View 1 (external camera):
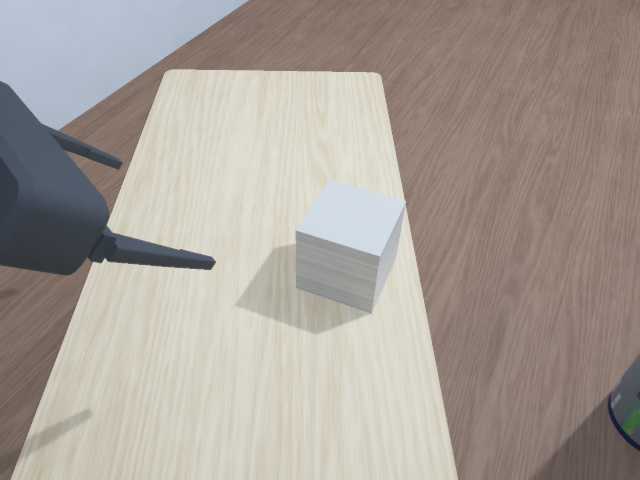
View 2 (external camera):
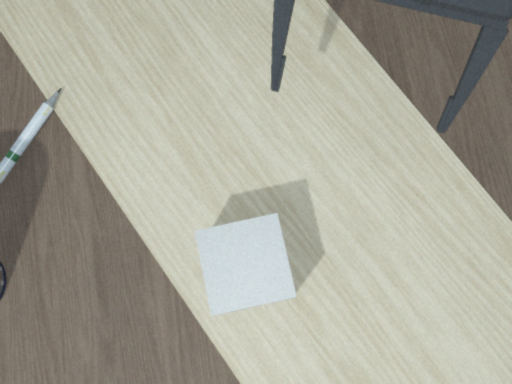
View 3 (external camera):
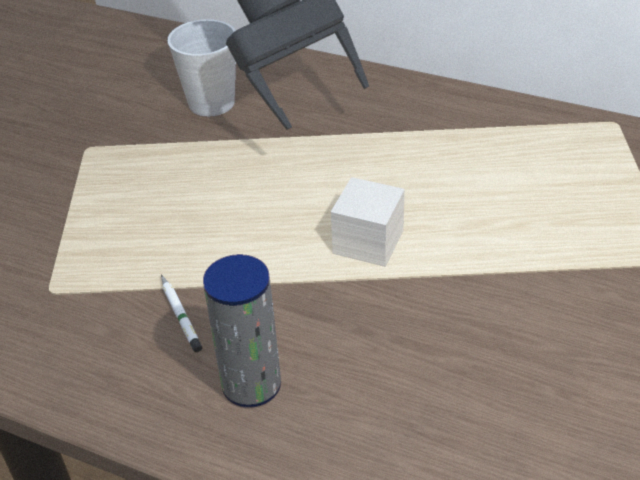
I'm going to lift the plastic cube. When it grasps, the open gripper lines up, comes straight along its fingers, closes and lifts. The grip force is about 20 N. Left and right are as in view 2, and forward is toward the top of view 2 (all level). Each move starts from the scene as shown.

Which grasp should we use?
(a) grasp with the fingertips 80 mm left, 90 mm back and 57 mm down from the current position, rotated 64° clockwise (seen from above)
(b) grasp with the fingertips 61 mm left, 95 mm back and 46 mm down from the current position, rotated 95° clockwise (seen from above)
(a)
